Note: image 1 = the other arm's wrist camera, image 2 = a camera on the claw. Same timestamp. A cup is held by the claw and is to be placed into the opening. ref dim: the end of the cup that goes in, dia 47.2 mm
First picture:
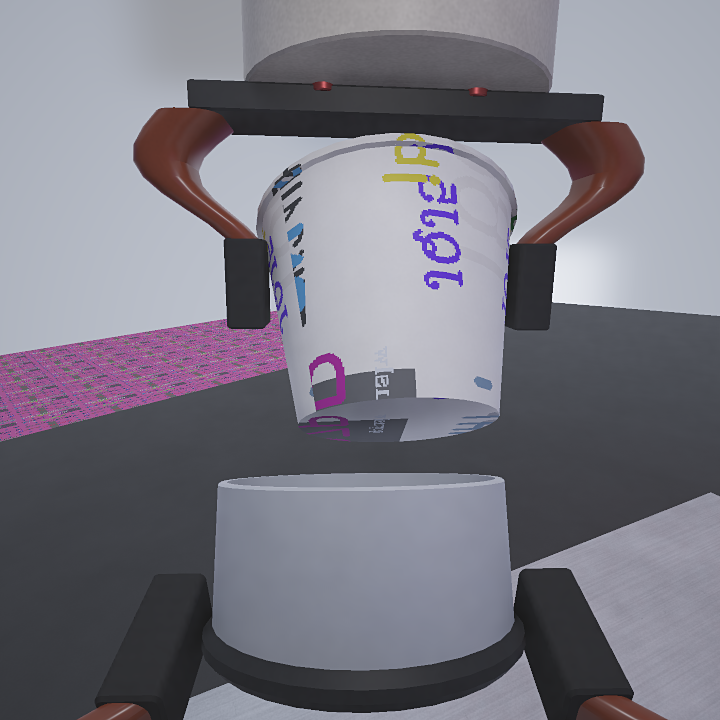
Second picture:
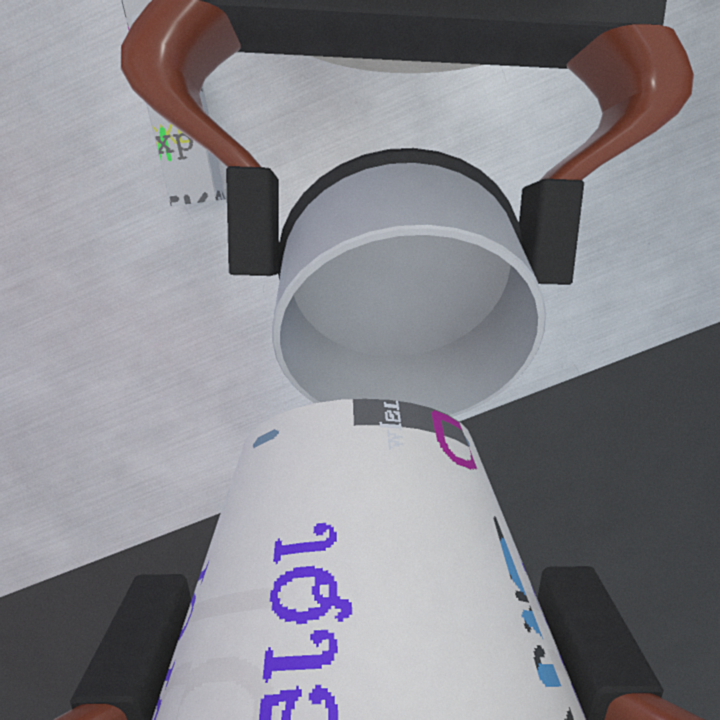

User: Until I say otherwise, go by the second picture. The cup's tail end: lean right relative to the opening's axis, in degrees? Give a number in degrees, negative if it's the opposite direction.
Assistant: 0
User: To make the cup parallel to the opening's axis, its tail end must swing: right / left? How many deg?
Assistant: 0°
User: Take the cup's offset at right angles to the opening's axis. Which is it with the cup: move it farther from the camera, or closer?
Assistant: Move it closer to the camera, 20 mm.
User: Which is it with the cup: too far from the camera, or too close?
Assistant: Too far from the camera, 20 mm.
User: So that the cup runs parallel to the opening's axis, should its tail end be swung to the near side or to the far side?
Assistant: near side
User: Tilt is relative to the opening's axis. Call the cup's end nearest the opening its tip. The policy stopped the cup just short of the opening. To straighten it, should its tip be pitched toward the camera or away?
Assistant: Its tip should be pitched away from the camera.
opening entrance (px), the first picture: [361, 478]
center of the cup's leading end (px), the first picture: [397, 424]
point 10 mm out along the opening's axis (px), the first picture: [360, 425]
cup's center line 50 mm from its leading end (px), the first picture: [386, 244]
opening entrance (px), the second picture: [407, 346]
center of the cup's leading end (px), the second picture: [358, 455]
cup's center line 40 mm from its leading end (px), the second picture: [365, 687]
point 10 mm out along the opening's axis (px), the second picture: [412, 385]
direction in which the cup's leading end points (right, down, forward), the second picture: [-0.03, -0.82, 0.57]
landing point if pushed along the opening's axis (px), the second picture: [357, 412]
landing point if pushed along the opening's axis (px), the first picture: [399, 473]
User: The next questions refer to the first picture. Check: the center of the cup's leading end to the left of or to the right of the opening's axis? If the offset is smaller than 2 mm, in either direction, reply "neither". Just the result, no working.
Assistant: right
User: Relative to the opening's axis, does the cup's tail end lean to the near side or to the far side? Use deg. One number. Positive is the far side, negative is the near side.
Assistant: +9
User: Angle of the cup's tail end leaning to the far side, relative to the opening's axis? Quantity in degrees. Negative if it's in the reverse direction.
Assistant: +9
